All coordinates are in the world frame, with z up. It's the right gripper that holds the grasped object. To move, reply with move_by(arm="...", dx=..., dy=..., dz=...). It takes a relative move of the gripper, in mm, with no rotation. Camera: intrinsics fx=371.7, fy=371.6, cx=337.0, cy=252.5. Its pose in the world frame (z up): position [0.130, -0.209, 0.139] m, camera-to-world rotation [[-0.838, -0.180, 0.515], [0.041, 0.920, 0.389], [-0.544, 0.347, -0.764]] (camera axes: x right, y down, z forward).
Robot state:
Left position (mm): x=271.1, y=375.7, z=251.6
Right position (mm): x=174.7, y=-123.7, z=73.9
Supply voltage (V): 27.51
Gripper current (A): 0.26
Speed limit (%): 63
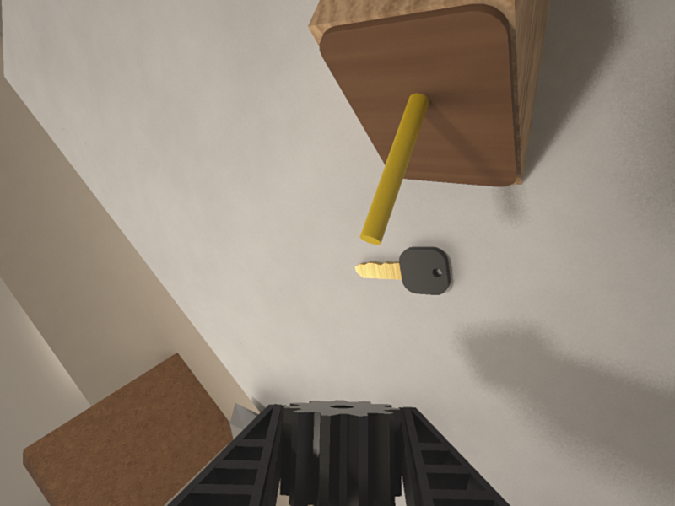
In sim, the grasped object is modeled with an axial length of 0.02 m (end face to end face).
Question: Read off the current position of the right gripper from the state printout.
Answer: x=174.7, y=-123.7, z=73.9
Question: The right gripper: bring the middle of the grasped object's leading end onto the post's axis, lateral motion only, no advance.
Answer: move_by(arm="right", dx=-2.8, dy=-14.7, dz=16.1)
